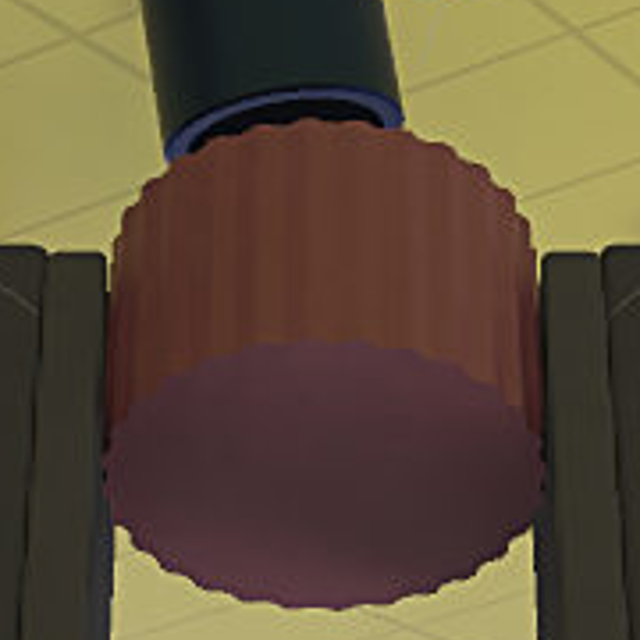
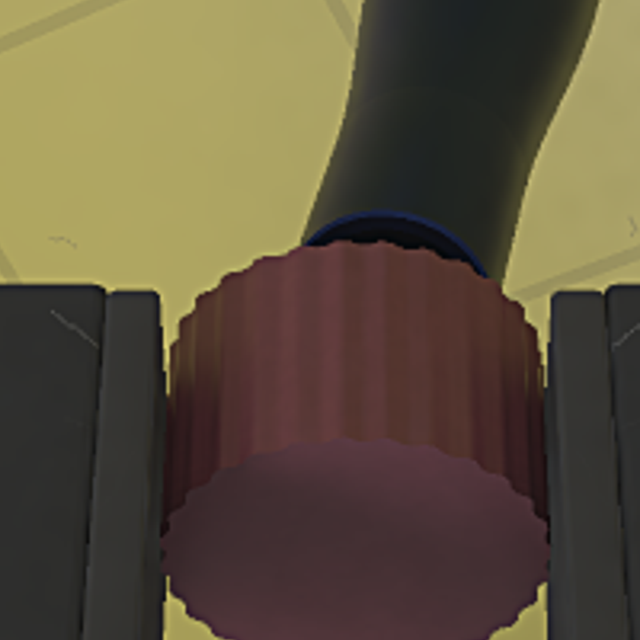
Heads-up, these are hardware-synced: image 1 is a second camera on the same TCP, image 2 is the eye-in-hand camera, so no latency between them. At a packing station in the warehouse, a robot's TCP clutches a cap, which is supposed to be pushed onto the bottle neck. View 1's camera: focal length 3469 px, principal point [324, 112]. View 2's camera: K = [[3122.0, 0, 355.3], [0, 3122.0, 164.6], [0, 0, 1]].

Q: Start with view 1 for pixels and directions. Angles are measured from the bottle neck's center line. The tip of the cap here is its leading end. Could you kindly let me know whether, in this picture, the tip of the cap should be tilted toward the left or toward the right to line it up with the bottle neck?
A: The tip should be tilted toward the left.
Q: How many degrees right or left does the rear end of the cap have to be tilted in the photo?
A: 7° right.
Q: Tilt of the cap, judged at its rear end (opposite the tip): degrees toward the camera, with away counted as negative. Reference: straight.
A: 20°
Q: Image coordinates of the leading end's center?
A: [324, 263]
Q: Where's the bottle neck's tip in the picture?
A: [285, 141]
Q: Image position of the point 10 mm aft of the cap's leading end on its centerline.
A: [324, 449]
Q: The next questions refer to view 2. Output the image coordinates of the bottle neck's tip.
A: [389, 305]
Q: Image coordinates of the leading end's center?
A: [355, 365]
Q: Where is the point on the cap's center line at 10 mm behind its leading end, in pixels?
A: [355, 531]
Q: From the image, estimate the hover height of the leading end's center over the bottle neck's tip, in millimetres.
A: 6
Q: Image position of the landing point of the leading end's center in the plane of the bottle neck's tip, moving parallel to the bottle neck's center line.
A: [374, 304]
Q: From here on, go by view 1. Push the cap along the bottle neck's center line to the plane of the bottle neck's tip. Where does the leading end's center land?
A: [302, 138]
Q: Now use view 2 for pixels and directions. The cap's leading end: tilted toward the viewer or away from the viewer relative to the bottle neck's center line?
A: toward
